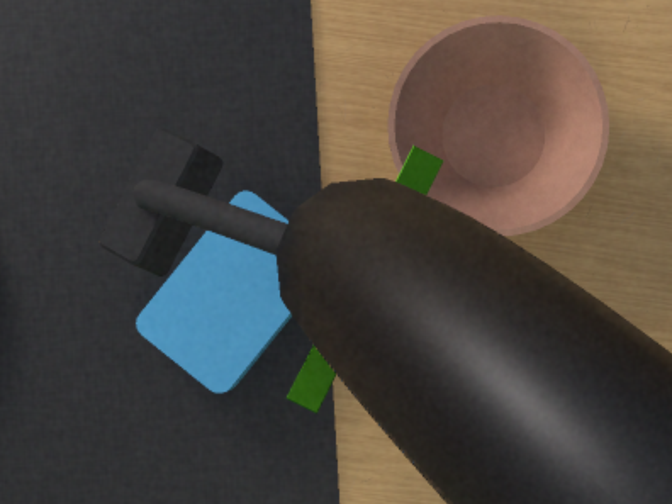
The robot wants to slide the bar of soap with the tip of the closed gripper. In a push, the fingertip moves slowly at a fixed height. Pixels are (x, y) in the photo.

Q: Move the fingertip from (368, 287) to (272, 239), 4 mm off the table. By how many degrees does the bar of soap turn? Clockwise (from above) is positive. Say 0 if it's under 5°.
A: -28

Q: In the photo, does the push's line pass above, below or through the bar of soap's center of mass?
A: Above it

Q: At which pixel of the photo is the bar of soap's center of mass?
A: (235, 292)

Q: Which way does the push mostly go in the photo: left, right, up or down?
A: left
